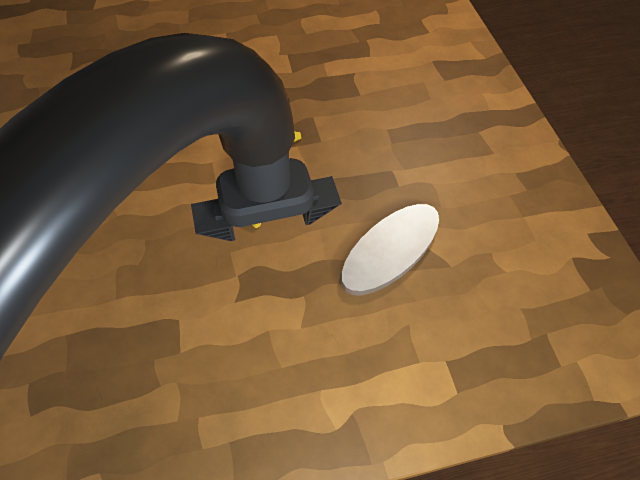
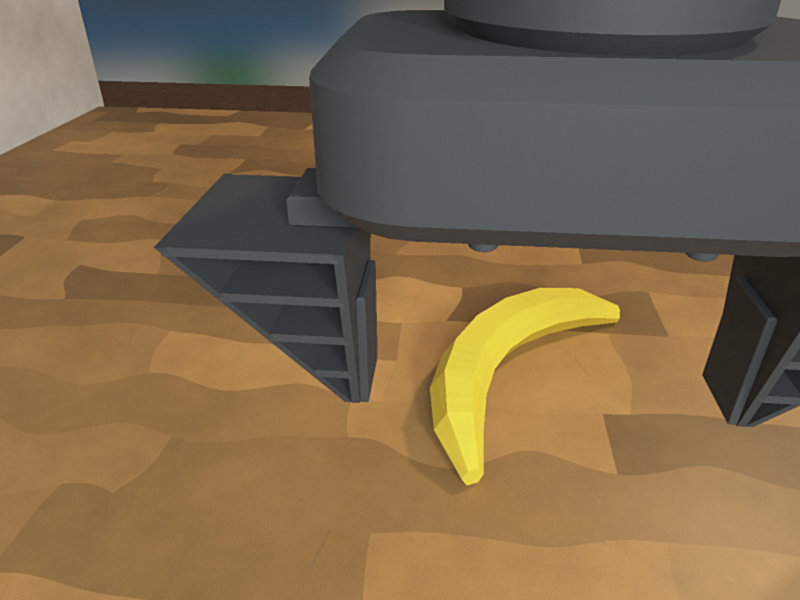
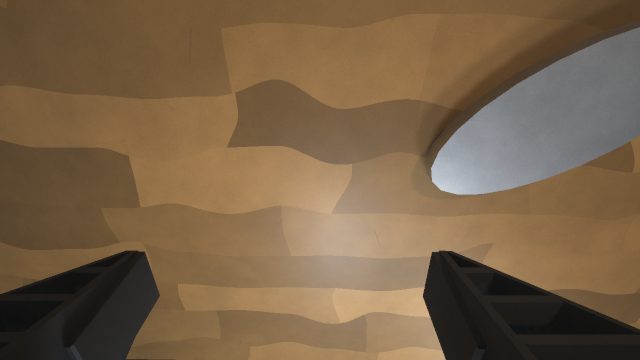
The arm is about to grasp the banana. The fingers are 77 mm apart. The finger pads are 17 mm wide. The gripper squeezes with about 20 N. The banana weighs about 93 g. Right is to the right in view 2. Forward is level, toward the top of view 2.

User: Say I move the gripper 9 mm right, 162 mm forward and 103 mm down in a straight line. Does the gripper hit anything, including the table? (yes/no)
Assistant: no
